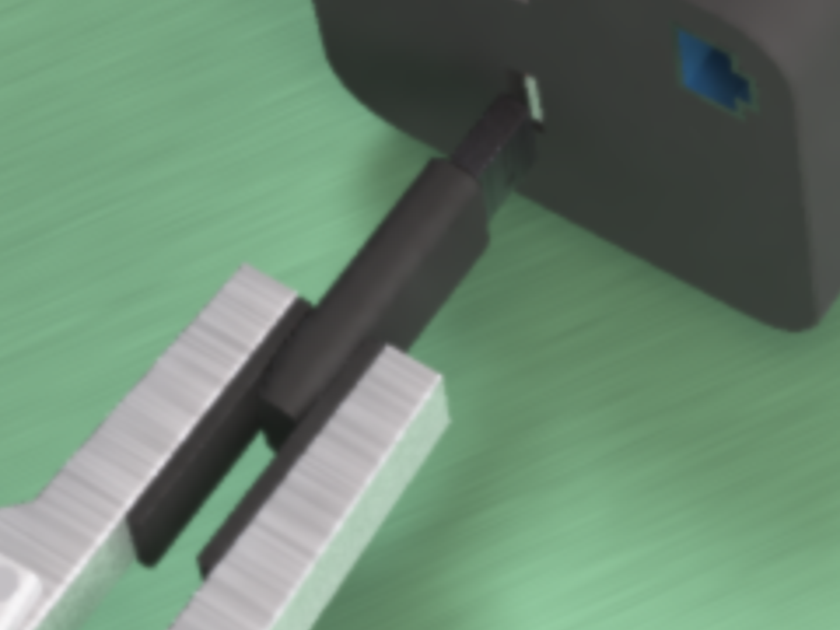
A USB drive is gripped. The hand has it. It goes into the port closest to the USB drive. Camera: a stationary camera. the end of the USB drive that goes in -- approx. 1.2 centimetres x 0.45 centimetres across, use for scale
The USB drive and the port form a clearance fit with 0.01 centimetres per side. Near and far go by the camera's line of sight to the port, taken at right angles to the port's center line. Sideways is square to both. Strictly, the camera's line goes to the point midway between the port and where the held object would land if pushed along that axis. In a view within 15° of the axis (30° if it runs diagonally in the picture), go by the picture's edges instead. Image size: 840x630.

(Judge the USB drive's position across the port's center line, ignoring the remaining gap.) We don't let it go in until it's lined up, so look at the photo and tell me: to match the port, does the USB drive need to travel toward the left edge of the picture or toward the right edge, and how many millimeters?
Toward the left edge, 2 mm

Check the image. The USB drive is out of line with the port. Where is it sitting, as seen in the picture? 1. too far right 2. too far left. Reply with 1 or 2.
1

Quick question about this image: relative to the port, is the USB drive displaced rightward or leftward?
It's displaced rightward.
